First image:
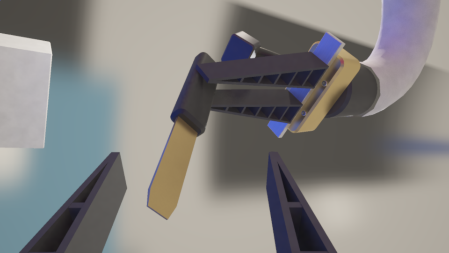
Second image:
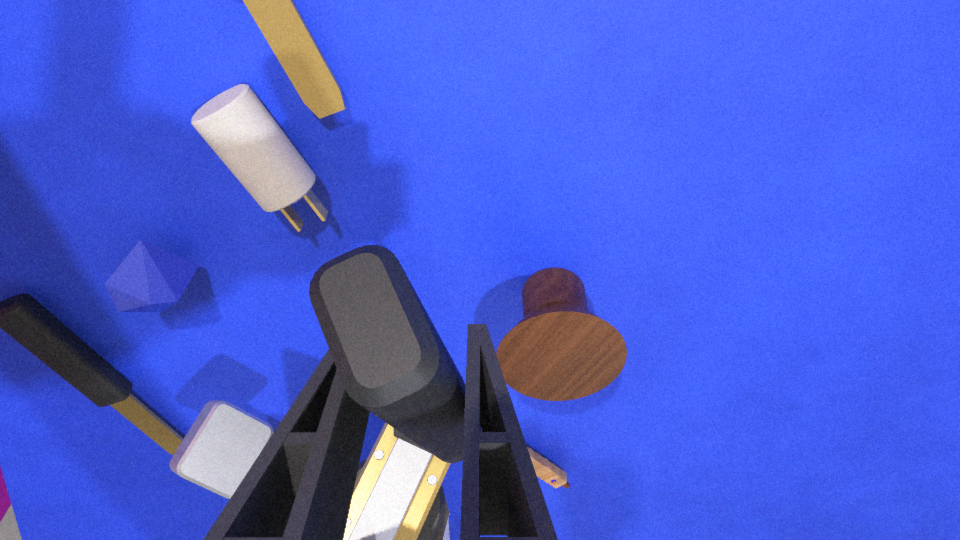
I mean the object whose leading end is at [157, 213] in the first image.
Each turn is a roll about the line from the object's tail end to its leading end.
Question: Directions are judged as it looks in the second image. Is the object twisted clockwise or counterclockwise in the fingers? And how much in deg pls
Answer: 25° counterclockwise
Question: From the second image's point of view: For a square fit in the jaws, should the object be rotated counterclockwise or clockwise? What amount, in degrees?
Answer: 25° clockwise
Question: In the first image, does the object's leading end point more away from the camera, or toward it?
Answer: Toward
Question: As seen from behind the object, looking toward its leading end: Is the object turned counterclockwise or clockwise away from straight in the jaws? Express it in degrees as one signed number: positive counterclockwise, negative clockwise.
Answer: 25
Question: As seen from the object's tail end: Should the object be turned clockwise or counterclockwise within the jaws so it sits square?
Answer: Clockwise
